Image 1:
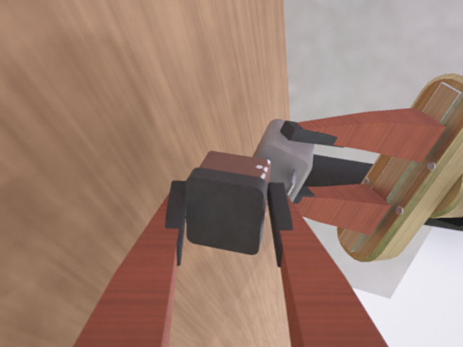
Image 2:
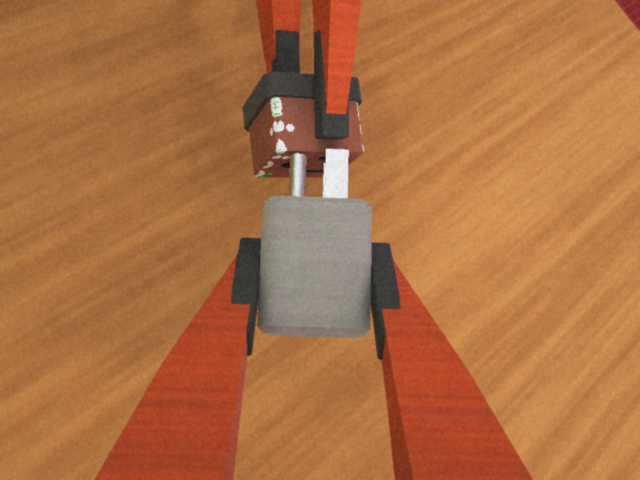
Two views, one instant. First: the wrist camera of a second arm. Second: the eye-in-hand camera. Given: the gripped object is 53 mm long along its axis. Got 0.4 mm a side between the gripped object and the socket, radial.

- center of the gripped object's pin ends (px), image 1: (271, 192)
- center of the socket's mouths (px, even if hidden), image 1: (237, 184)
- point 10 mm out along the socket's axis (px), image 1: (243, 172)
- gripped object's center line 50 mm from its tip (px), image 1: (282, 151)
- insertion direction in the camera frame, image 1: [-0.24, 0.50, -0.83]
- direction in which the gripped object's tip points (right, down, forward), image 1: [-0.20, 0.39, -0.90]
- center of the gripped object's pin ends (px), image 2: (318, 155)
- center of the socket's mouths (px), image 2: (307, 165)
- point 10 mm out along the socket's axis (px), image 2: (311, 195)
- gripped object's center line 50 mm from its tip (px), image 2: (313, 326)
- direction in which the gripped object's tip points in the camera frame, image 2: [0.03, -0.98, 0.19]
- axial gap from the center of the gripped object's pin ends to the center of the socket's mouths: 2 mm
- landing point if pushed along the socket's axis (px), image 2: (317, 149)
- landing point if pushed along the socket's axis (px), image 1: (270, 194)
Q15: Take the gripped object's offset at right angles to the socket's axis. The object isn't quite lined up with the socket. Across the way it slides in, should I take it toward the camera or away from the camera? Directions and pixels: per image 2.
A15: away
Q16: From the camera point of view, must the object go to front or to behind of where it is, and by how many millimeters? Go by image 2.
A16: To behind, 14 mm
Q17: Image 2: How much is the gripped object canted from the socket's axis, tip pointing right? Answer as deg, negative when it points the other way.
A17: 8
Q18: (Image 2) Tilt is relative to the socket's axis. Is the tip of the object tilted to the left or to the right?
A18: The tip is tilted to the right.
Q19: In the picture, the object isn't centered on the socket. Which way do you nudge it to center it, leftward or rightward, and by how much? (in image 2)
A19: Leftward, 4 mm
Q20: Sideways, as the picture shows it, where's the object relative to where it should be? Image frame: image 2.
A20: Too far right
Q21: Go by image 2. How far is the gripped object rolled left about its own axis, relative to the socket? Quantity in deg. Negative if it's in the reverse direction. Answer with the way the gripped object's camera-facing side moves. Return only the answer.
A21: 20
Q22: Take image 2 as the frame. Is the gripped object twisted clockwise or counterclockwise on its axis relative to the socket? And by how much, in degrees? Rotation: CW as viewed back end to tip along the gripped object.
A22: counterclockwise, 20°
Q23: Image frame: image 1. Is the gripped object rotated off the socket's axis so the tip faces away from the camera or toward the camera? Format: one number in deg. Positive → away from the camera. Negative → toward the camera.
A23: -8
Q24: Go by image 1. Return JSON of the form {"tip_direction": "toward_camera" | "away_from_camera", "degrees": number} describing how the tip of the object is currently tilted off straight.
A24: {"tip_direction": "toward_camera", "degrees": 8}
